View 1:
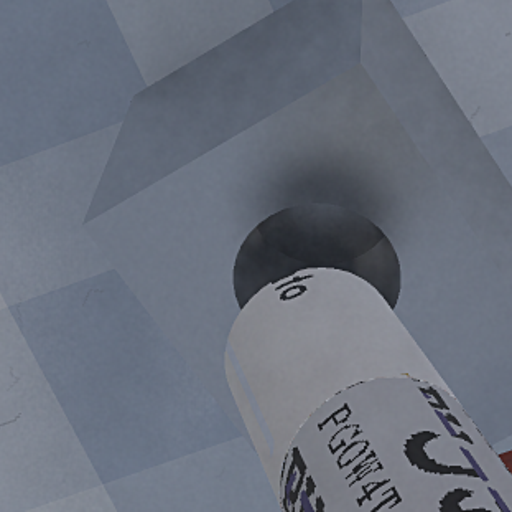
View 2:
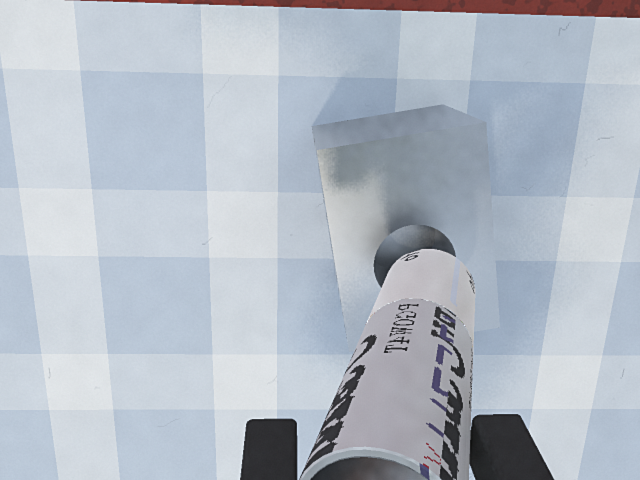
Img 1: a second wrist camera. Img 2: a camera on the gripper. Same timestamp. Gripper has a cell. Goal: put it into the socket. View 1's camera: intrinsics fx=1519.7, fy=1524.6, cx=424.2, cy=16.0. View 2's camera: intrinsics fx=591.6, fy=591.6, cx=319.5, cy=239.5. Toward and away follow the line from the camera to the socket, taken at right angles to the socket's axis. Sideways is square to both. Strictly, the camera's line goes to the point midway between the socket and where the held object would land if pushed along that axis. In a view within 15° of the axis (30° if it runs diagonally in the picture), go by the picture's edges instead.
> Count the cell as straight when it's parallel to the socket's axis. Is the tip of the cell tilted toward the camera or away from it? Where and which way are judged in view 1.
away
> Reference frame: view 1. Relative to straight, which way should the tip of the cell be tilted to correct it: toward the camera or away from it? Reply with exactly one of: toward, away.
toward
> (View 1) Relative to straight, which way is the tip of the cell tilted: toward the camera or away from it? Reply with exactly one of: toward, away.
away
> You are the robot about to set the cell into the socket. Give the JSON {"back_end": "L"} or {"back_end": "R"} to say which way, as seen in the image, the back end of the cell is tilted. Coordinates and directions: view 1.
{"back_end": "R"}
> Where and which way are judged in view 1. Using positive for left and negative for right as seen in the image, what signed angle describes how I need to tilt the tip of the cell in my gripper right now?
-15°
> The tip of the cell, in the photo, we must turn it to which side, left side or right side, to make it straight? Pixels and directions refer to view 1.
right
